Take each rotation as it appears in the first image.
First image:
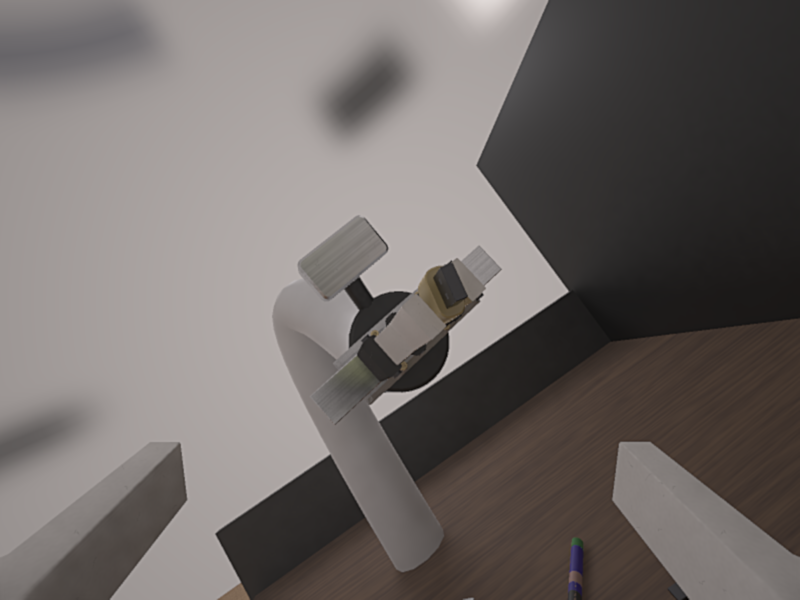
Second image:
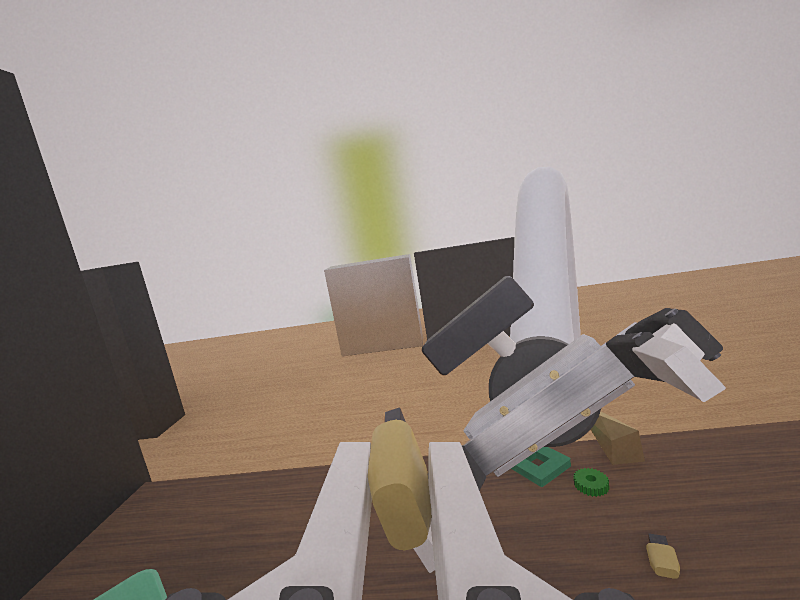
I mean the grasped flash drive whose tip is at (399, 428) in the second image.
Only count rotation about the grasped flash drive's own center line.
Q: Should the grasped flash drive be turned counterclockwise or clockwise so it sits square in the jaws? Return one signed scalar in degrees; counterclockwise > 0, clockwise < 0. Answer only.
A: +20
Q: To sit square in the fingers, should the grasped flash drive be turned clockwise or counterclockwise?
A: Counterclockwise
